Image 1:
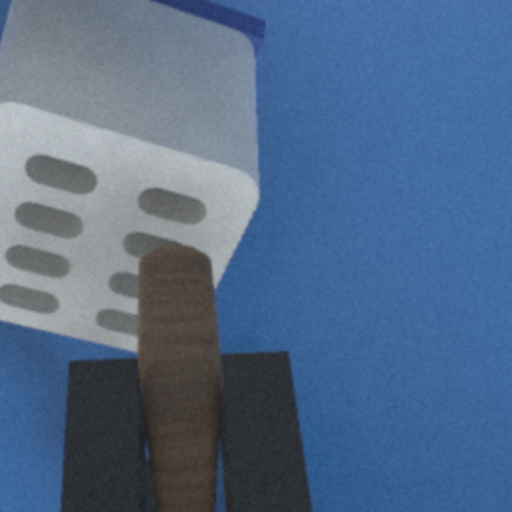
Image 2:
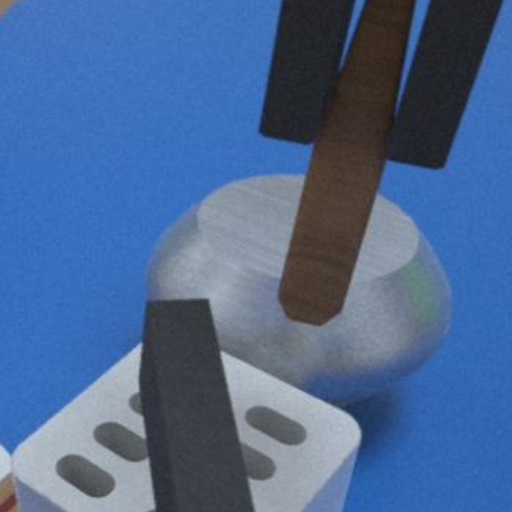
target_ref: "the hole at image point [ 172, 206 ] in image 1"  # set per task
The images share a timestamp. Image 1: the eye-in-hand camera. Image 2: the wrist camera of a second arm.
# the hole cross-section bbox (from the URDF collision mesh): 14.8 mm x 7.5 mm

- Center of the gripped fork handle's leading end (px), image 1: (174, 254)
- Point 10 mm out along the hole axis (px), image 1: (170, 238)
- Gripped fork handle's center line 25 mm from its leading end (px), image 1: (178, 336)
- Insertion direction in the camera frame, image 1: [0.01, -0.81, 0.59]
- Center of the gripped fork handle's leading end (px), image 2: (304, 318)
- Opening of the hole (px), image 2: (275, 425)
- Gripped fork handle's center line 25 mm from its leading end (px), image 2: (334, 208)
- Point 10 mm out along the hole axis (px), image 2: (280, 393)
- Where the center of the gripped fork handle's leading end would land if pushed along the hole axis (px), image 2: (291, 399)
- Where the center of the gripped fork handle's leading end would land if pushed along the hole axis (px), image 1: (178, 171)
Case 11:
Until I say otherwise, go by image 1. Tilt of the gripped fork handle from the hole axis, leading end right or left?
Left
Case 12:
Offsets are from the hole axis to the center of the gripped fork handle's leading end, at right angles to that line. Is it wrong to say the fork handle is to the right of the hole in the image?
No
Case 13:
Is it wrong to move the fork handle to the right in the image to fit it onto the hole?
Yes
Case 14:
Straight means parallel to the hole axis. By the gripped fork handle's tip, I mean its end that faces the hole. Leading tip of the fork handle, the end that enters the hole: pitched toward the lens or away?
Away
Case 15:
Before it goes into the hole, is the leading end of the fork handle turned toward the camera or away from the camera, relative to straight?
away
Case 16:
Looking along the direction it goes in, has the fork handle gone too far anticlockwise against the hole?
Yes
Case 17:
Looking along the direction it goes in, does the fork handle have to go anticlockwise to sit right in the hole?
No
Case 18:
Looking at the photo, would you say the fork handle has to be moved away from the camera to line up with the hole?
Yes
